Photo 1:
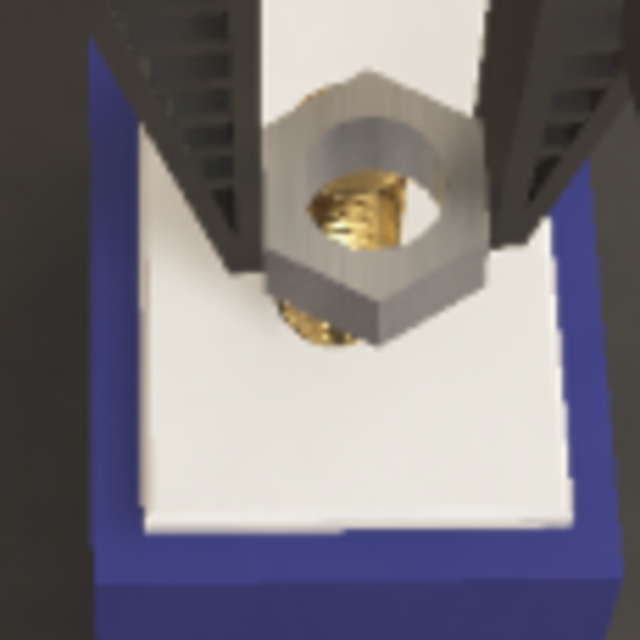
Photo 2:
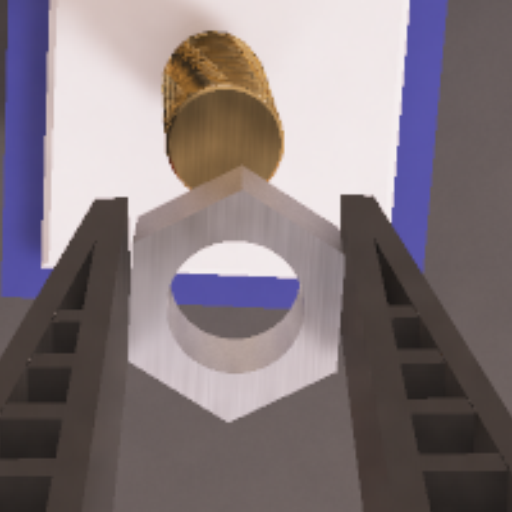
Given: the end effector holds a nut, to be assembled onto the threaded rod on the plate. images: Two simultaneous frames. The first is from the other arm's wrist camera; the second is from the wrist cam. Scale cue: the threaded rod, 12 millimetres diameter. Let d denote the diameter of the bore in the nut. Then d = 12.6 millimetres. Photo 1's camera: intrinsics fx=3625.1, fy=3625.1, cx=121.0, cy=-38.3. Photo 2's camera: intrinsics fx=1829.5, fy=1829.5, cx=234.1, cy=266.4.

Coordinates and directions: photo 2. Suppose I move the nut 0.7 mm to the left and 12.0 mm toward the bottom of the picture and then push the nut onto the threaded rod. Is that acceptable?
Not yet. That move goes the wrong way. Swing the nut's back end 2 degrees to the right, pivoting on its leading end. Move the nut 0.7 mm to the left and 12.0 mm toward the top of the picture. Then guide it straight on.
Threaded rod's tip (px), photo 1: (348, 137)
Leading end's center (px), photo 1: (372, 234)
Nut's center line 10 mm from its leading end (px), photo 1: (373, 183)
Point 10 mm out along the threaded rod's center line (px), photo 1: (353, 86)
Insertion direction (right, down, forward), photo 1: [0.01, 0.50, 0.87]
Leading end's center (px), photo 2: (235, 276)
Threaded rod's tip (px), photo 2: (225, 144)
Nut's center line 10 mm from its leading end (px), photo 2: (235, 307)
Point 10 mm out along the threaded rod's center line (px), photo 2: (229, 167)
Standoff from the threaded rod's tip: 4.8 mm
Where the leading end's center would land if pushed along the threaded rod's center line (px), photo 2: (232, 263)
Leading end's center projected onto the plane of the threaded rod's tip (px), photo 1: (369, 257)
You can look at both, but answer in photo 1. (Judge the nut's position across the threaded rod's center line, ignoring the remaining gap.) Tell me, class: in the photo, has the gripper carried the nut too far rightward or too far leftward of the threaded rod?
It has carried it too far rightward.
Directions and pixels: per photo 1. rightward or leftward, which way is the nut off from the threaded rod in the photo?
rightward
